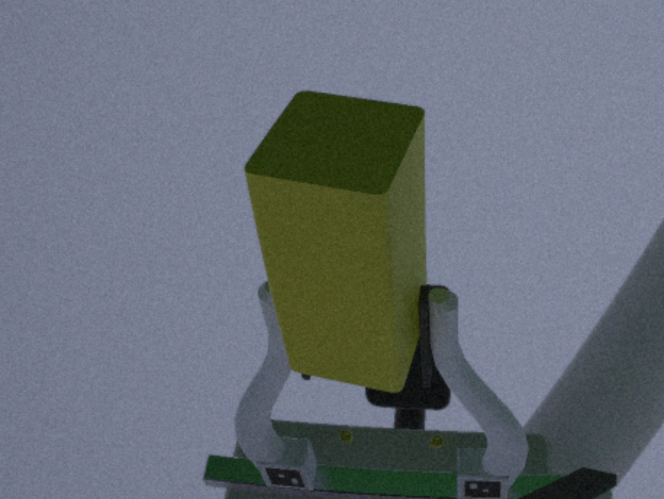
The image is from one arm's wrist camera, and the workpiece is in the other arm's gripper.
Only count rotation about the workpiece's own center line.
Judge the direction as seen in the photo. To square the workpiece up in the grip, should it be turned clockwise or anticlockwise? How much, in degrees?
anticlockwise, 10 degrees
